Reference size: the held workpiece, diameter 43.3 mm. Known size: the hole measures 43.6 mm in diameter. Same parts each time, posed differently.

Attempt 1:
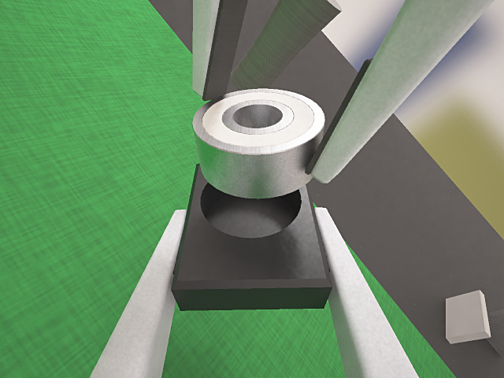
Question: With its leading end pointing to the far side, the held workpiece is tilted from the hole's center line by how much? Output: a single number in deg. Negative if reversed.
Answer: -2
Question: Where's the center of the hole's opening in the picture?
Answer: (250, 196)
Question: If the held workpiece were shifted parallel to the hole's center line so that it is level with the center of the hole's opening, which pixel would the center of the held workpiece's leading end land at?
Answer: (258, 201)
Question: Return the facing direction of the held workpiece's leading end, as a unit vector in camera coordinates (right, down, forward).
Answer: [0.05, 0.74, 0.67]

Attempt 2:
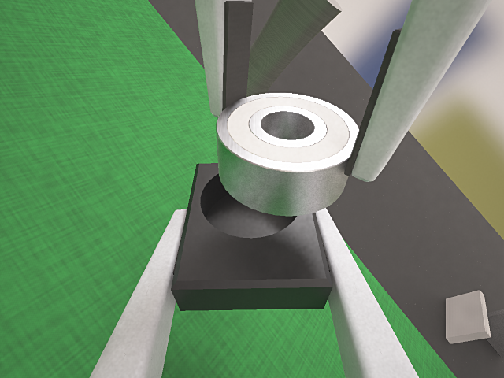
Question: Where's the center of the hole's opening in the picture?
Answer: (250, 196)
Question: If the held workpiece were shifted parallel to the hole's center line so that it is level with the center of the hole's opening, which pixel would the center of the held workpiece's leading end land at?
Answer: (277, 215)
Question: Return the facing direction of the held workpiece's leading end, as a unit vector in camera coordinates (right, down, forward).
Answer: [-0.03, 0.72, 0.70]
